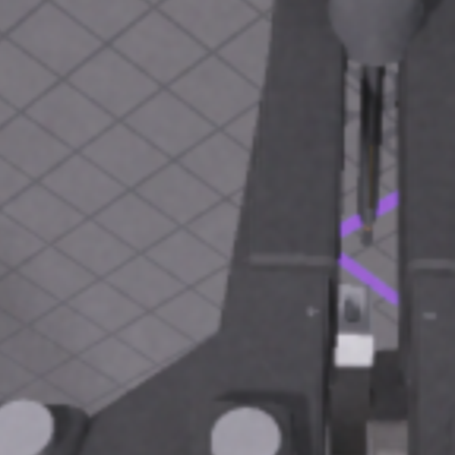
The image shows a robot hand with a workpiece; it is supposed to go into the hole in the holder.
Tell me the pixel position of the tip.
[366, 234]
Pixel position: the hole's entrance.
[352, 307]
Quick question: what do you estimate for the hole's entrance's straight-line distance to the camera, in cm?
14.9 cm
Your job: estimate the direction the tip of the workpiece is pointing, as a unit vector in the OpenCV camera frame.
[-0.01, 0.80, 0.60]
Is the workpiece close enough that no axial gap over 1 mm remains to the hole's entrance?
No
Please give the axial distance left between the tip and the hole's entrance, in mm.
7.8 mm
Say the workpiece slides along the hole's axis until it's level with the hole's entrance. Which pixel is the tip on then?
[364, 281]
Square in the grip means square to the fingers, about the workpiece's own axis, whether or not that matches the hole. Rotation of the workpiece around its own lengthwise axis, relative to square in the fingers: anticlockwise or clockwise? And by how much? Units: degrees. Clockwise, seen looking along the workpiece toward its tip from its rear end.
Hard to tell from this view: probably between 9 degrees clockwise and 19 degrees anticlockwise. A closer look or another angle would help.
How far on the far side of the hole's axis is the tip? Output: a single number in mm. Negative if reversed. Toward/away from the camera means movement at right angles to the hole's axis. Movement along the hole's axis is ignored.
3.6
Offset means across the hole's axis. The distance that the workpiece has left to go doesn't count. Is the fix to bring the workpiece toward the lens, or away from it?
Toward the lens, 3.6 mm.
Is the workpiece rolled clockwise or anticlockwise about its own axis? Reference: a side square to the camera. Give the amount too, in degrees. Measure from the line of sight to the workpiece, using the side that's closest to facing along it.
Unclear from this view: somewhere between 22 degrees clockwise and 7 degrees anticlockwise. A closer look or another angle would help.
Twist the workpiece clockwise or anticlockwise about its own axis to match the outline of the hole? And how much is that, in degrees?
Hard to tell from this view: somewhere between 15 degrees clockwise and 13 degrees anticlockwise. I'd look again from closer, or from another side.
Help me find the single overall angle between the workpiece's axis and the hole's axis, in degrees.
0 degrees
